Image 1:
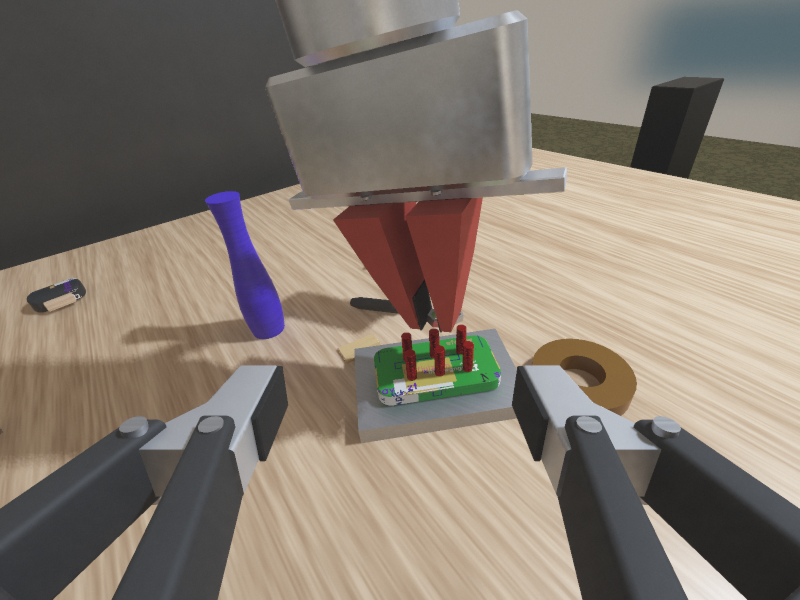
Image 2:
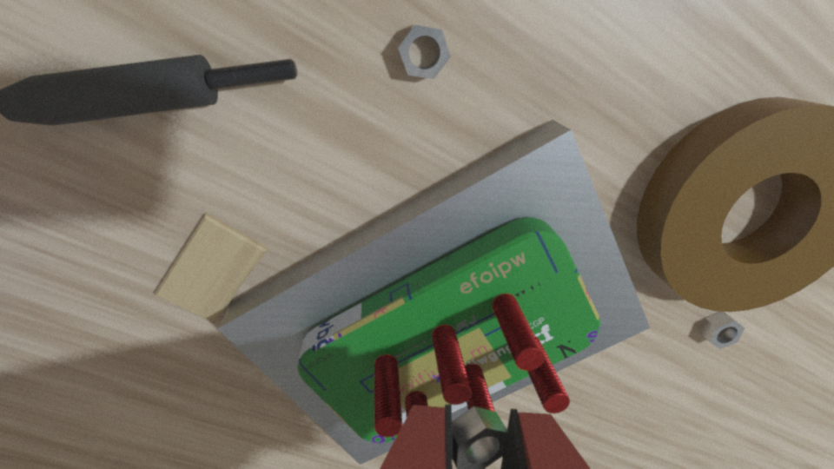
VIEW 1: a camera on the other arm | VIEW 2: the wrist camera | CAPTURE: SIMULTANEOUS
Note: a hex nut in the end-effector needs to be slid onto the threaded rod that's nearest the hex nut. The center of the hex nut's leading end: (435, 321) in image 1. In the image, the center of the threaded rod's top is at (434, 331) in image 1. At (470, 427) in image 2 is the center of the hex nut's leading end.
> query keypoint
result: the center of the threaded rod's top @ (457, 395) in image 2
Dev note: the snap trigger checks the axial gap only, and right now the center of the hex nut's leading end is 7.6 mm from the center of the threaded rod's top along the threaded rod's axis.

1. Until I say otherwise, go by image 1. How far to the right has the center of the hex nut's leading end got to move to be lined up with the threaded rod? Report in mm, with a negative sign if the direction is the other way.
-1.0
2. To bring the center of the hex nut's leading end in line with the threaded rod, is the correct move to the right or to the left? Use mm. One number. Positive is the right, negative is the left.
-1.0
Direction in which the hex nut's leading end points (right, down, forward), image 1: [-0.14, 0.76, 0.63]
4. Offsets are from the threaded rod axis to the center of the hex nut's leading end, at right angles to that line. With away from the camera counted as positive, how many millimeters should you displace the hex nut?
0.6 mm
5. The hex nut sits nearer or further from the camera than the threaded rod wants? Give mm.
Nearer, 0.6 mm.
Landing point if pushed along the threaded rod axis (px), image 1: (435, 332)
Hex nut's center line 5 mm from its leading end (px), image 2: (482, 450)
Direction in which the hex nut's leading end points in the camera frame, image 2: [-0.31, -0.41, 0.86]
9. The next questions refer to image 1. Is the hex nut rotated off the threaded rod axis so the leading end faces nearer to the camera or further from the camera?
Further
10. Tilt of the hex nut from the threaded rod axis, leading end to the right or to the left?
Left
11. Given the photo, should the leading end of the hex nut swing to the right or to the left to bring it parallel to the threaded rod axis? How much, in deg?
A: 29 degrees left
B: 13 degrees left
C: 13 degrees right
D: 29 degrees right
C
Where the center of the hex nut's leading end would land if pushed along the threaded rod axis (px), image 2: (463, 395)
